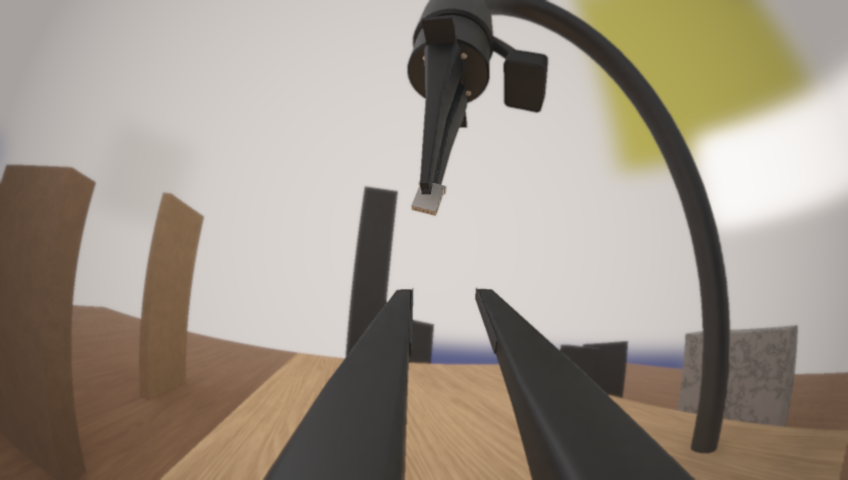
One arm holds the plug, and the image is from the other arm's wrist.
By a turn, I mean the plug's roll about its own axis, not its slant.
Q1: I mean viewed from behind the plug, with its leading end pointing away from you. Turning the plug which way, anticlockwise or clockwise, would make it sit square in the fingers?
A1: clockwise

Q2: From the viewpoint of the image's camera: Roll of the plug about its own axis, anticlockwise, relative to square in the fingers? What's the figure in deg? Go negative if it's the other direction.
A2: -9
